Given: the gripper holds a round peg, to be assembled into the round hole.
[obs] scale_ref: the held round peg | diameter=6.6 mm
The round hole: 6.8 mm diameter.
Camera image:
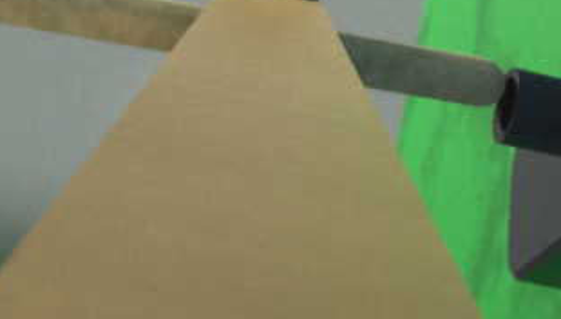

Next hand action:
Tilt the round peg's tail end 2.6 deg up in the image, pivoting on its tip. Move the round peg 2.3 mm down in the image and 2.1 mm towards the camera. Then slide it straight in.
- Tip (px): (503, 86)
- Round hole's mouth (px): (505, 105)
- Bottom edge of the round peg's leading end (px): (501, 97)
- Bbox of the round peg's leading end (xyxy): [499, 75, 507, 97]
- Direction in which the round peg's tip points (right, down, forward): [0.97, 0.18, 0.15]
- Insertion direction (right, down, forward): [0.97, 0.22, 0.12]
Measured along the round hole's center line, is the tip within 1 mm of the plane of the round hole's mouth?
Yes
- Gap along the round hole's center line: 0.2 mm
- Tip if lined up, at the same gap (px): (504, 105)
